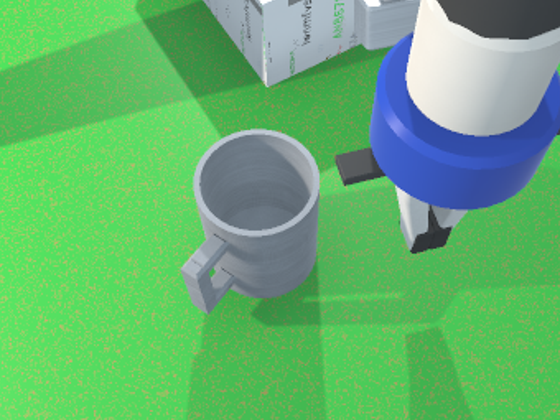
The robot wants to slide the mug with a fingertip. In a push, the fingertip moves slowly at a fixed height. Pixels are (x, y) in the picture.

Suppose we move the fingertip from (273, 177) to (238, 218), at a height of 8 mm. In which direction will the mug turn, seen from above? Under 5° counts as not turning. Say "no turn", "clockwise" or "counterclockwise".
counterclockwise
